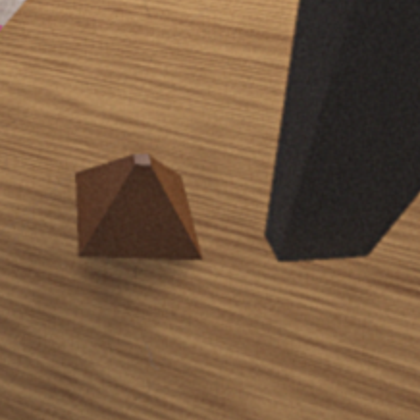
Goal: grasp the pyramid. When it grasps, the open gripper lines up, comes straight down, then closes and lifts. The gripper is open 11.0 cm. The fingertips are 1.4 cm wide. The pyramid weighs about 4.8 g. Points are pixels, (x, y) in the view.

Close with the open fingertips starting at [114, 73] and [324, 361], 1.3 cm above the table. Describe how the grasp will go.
It slips out as the fingers close.
